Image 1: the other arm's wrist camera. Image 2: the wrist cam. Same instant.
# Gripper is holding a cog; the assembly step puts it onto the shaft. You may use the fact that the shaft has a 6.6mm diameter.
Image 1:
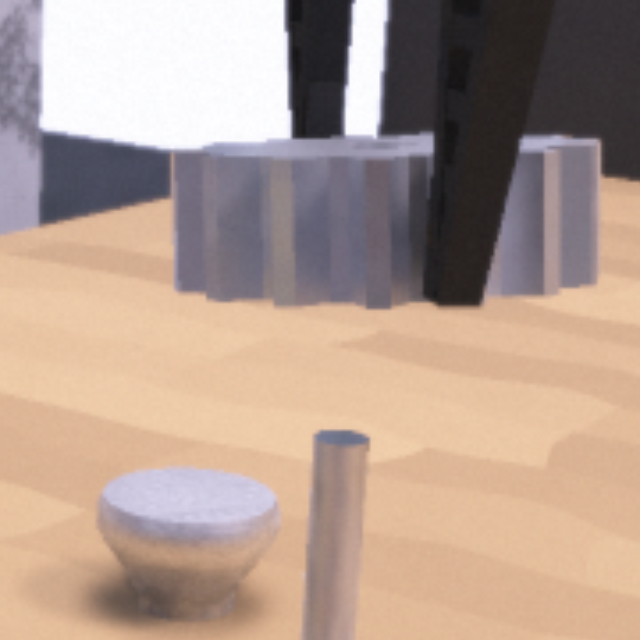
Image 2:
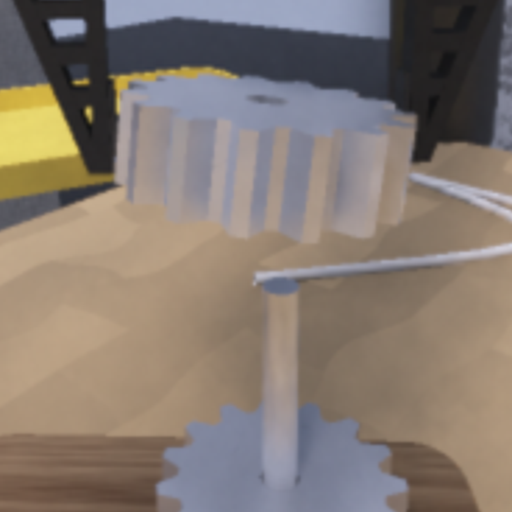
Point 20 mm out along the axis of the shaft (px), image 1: [353, 270]
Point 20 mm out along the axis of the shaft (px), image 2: [281, 180]
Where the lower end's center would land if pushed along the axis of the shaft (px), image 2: [257, 294]
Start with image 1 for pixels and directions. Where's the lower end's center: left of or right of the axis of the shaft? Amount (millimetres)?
Right, 3.9 mm
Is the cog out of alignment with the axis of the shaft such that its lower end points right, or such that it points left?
Right
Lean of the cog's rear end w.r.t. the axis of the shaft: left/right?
Left
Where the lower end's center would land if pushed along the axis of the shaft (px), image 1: [374, 448]
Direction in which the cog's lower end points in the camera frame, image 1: [0.02, 0.98, 0.19]
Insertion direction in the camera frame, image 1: [-0.06, 0.96, 0.28]
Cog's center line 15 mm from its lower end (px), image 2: [266, 100]
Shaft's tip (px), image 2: [280, 285]
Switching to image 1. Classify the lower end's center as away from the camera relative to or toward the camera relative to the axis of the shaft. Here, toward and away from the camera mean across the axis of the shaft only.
Toward
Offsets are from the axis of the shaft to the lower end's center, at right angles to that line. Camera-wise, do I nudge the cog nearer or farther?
farther
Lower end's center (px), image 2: [257, 187]
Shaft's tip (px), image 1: [341, 437]
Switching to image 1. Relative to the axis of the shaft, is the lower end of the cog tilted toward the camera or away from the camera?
Toward
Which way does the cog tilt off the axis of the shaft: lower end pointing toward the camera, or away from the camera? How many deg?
Toward, 5°
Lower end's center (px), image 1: [386, 280]
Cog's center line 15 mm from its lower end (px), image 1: [384, 146]
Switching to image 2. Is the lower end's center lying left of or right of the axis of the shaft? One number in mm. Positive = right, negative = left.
-4.1
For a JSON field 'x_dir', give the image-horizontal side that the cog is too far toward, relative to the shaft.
left
